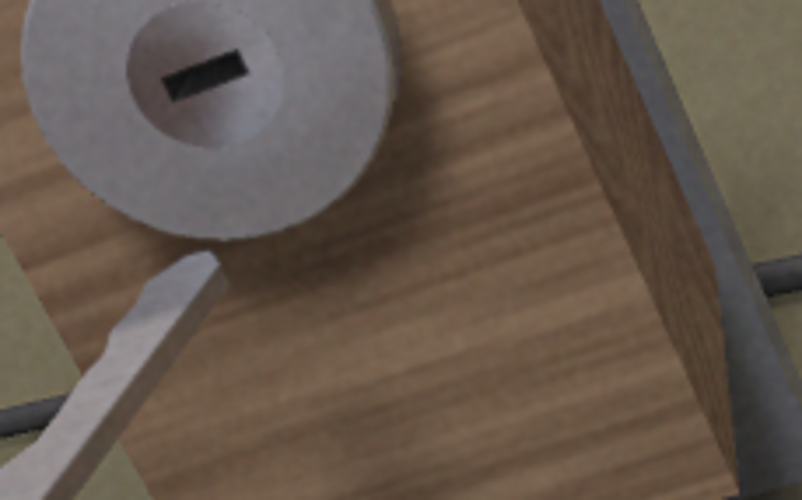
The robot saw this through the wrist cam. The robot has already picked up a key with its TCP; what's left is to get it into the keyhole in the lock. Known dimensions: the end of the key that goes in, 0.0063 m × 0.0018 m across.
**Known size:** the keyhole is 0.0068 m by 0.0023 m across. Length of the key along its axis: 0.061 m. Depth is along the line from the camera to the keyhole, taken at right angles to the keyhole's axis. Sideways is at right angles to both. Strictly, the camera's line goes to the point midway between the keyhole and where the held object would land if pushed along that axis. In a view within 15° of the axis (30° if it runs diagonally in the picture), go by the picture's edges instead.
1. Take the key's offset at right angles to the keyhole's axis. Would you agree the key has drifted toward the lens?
No

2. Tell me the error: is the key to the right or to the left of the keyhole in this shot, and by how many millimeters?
To the right, 6.0 millimeters

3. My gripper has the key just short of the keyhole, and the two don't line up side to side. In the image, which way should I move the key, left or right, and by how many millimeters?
Left, 6.0 mm

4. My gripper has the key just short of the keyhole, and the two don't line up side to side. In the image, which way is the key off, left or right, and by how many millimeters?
Right, 6.0 mm

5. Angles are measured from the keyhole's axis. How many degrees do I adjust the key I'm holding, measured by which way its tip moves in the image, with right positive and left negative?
-8°
